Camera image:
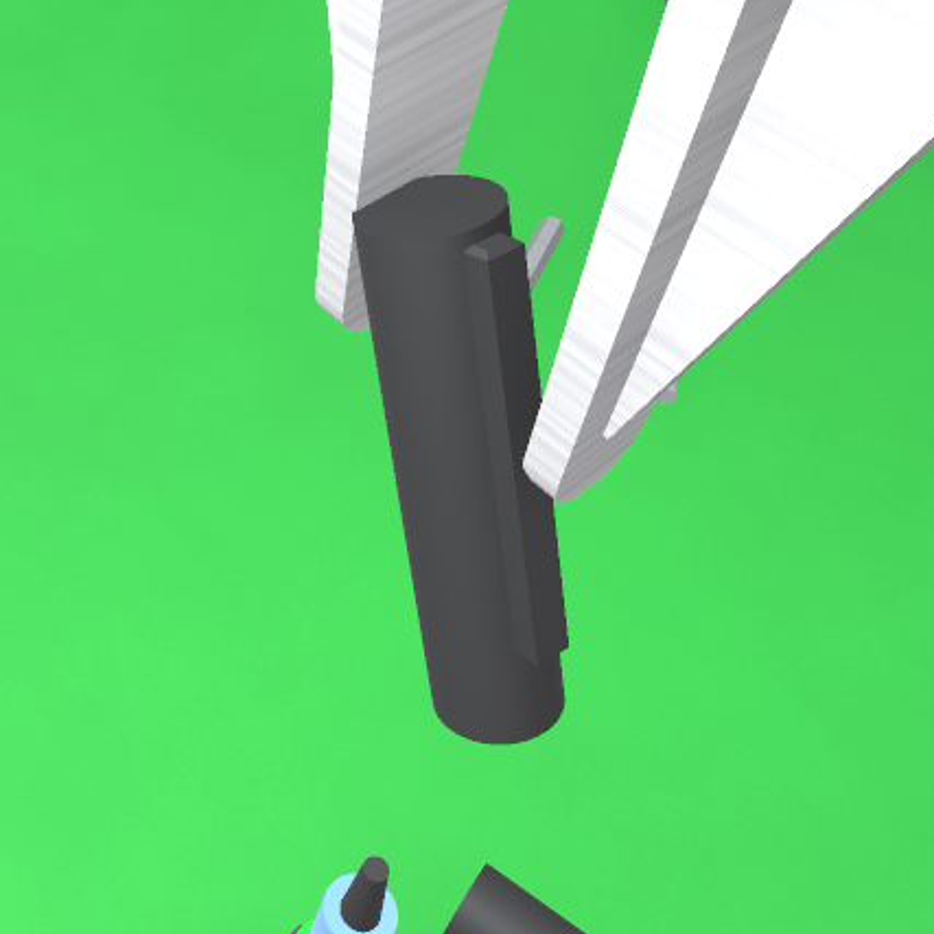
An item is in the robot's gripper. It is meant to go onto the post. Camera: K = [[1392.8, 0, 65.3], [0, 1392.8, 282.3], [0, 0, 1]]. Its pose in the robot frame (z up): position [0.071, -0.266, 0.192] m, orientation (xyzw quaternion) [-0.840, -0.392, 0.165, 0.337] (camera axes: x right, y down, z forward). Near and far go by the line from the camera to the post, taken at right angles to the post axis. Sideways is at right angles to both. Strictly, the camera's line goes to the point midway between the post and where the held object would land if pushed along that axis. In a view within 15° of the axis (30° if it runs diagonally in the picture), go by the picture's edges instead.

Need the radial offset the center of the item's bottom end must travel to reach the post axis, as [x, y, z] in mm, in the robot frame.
[0.2, -12.6, 0.0]

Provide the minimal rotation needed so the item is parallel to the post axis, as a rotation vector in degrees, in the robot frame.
[3, 24, 0]

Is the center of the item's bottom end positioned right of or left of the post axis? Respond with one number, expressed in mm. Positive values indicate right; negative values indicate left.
+4.2

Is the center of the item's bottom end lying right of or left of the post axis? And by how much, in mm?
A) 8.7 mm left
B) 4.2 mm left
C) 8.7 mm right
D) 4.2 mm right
D

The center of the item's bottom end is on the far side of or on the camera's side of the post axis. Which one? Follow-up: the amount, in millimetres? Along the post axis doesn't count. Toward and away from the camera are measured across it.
far side, 11.9 mm

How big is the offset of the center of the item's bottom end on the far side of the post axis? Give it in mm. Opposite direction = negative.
+11.9

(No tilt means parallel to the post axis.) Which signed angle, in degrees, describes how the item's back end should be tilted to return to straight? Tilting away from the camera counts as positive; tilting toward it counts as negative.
-11°

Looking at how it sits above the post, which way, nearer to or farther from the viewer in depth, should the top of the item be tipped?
Toward the viewer

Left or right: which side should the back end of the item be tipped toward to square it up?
Right

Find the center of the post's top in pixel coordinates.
(376, 868)

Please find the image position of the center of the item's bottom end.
(498, 699)

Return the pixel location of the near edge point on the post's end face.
(371, 880)

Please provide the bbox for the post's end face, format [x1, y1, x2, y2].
[363, 855, 389, 882]

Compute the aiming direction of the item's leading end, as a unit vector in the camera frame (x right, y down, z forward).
[0.23, 0.88, 0.41]

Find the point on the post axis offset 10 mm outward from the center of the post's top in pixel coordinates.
(392, 824)

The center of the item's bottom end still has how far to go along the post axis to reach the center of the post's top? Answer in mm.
17.2 mm

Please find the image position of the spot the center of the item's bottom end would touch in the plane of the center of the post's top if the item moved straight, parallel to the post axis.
(461, 784)
